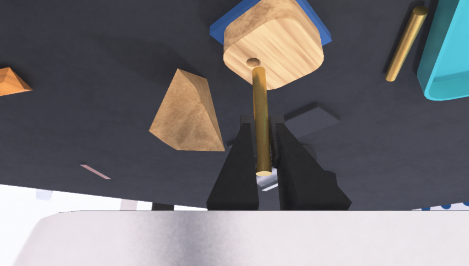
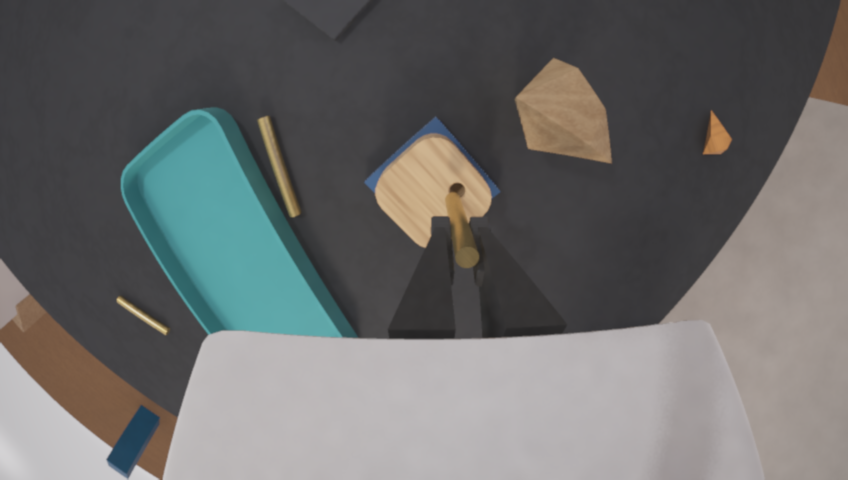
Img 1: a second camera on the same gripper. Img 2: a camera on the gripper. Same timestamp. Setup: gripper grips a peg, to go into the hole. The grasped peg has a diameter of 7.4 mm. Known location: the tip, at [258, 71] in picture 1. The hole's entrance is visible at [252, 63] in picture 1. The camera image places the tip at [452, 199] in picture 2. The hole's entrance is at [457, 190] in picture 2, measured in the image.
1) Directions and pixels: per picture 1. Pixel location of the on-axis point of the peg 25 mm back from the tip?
[260, 109]

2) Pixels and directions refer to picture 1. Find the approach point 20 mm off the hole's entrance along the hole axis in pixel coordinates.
[254, 92]

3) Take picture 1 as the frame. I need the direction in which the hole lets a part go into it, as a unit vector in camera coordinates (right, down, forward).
[0.00, -0.90, 0.44]

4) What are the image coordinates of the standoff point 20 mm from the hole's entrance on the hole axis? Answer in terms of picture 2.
[461, 203]

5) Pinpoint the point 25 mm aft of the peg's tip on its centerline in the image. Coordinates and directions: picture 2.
[457, 218]

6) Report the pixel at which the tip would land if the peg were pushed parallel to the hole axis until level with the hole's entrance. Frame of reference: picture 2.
[451, 195]

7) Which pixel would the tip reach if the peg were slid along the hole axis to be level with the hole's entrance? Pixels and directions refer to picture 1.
[258, 60]

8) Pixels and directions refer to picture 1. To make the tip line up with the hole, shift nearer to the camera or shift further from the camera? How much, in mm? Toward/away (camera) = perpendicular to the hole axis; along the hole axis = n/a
2.1 mm further

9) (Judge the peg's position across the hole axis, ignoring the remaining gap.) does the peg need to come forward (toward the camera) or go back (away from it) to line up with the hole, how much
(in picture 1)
back, 2.1 mm

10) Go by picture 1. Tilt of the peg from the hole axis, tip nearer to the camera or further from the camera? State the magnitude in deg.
0°

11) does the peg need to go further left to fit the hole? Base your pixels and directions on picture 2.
no

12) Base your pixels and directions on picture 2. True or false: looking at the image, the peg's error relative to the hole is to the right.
False

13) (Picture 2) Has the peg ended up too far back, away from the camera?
Yes

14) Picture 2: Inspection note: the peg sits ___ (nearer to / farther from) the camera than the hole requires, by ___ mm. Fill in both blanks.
Farther from, 1.4 mm
